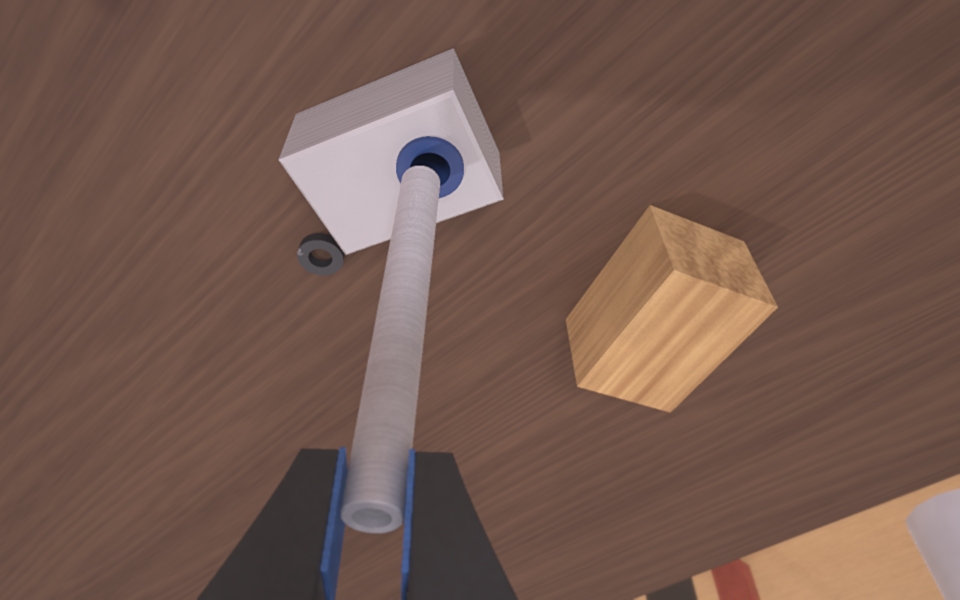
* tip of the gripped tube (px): (420, 182)

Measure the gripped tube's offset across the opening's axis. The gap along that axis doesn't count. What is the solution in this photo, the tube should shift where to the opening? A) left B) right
B
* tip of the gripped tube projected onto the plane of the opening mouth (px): (421, 169)
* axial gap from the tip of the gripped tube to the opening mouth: 0.007 m
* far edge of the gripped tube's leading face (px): (419, 198)
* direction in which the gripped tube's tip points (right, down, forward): [0.01, -0.69, 0.73]
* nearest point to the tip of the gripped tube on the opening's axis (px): (429, 183)
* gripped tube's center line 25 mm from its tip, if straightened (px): (416, 234)
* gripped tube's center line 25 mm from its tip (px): (413, 234)

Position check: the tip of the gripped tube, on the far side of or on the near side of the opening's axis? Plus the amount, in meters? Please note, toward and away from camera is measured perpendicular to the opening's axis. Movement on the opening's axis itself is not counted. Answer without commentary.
0.000 m
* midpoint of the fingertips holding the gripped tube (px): (378, 470)

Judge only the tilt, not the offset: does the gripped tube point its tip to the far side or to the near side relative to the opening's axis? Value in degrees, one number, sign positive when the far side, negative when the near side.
0
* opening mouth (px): (430, 170)

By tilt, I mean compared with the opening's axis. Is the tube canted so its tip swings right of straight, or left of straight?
Right

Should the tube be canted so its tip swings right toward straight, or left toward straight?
Left
